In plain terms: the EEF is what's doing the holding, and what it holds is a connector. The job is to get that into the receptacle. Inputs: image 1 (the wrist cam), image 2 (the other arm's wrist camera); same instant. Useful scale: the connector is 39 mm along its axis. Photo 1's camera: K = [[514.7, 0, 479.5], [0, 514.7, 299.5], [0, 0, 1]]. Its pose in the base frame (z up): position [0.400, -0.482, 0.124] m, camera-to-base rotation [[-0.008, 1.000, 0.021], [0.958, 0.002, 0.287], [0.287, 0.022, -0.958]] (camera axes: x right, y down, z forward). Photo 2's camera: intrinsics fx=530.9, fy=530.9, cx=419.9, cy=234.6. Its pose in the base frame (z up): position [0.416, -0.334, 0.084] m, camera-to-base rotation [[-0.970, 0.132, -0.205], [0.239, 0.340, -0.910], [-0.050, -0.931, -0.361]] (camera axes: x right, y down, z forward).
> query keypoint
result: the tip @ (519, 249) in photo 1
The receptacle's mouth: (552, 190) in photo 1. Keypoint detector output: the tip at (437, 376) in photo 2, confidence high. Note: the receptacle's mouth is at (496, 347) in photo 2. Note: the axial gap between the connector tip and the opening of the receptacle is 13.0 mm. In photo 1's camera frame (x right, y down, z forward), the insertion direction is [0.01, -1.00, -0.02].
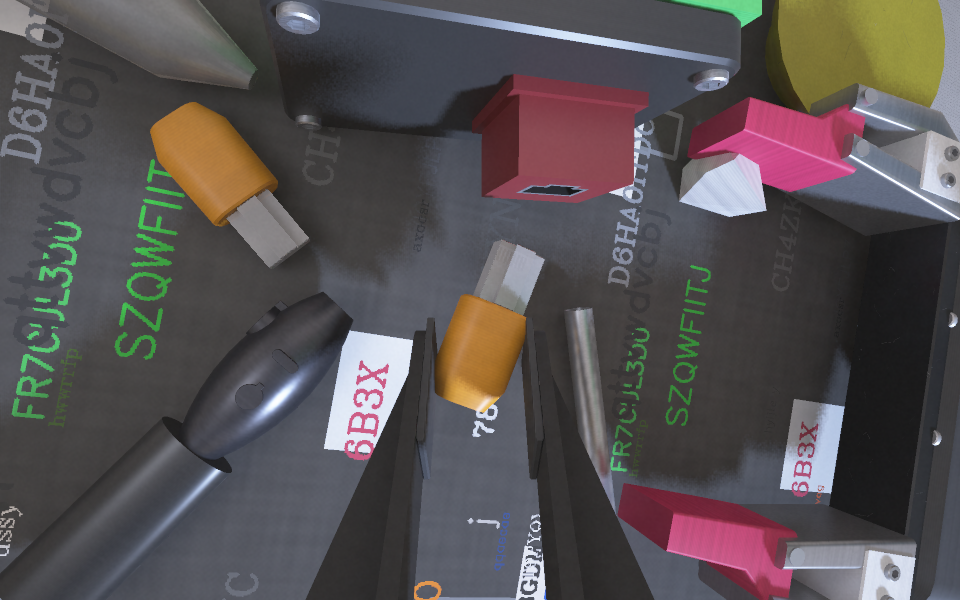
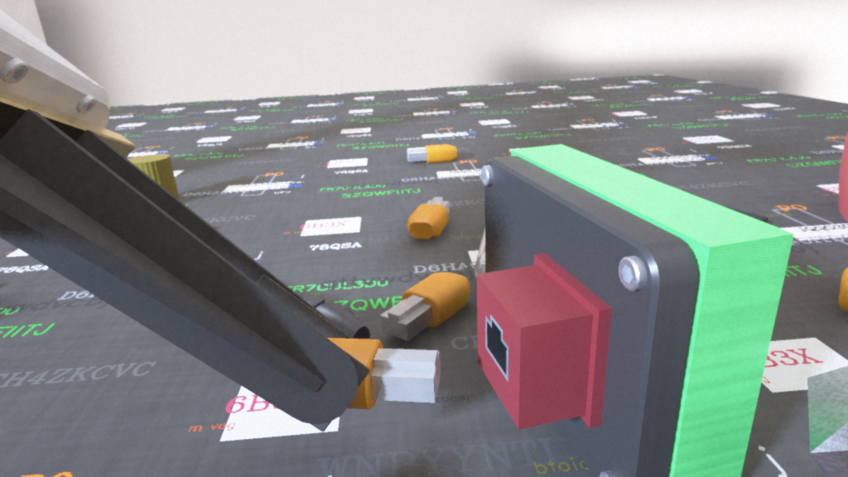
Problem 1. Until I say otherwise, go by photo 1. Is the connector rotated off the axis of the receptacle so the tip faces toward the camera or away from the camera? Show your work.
If it were straight, the connector would be seen about 86° from end-on
It's seen about 78° from end-on
Its tail end leans 86 - 78 = 8° toward the camera, so its tip points away from the camera
So: away
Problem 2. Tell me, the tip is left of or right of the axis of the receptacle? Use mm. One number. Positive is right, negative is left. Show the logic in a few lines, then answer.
Tip at (519, 249), receptacle at (552, 190)
Gap along the axis ≈ 13.0 mm
Pushed straight in, it lands at (519, 195)
Its miss has a component of 32.1 px left
Scale that way ≈ 4.26 px/mm
Offset = 32.1 / 4.26 = 7.5 mm
So: -7.5
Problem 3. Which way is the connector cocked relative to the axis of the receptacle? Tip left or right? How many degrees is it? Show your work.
Tip at (519, 249)
30 mm back along its center line: (473, 365)
If it were straight, that would be at (518, 372)
The difference has a component of 43.0 px left
At about 4.14 px/mm, that's 43.0 / 4.14 = 10.4 mm
Its tail end leans asin(10.4 / 30) = 20° that way, so its tip points right
So: right, 20°
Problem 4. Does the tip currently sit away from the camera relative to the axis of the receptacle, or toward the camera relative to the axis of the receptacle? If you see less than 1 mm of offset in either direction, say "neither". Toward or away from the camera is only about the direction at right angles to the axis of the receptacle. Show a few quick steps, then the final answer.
Photo 1: tip at (519, 249), receptacle at (552, 190)
Photo 2: tip at (437, 376), receptacle at (496, 347)
Let g be the gap along the axis, d the offset away from photo 1's camera, and s the offset to the right in photo 1
s ≈ -7.5 mm
In photo 1 it looks 13.8 mm out along the axis: 0.98 g + 0.19 d + 0.01 s = 13.8
In photo 2 it looks 4.1 mm across the axis (down is positive): 0.98 d + 0.22 s = 4.1
Solving: g = 13.0 mm, d = 5.9 mm
So: away
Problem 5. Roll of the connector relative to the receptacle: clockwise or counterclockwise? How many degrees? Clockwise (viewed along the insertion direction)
counterclockwise, 2°
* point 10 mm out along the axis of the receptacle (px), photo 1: (551, 234)
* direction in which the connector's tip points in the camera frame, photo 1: [0.37, -0.93, 0.08]
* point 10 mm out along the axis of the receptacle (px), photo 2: (455, 355)
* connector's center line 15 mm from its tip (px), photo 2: (376, 373)
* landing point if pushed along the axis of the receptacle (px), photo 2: (489, 366)
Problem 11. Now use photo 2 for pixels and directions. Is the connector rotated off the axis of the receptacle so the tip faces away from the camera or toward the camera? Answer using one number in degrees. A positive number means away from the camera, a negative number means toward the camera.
-18
